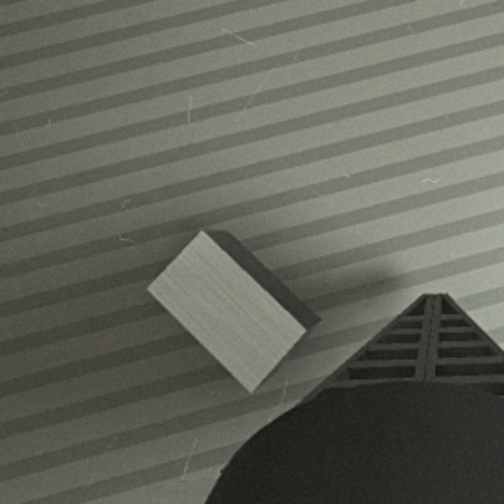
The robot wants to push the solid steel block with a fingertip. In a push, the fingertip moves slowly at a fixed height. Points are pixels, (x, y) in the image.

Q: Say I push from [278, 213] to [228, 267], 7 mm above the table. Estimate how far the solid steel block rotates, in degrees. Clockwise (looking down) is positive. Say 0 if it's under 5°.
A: -31
